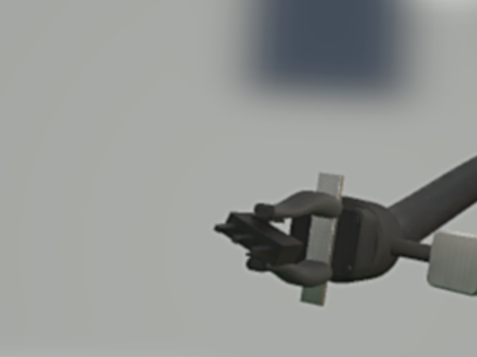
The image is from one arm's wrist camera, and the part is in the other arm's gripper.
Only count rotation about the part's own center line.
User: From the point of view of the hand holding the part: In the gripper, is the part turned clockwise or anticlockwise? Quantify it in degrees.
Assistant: 20° anticlockwise
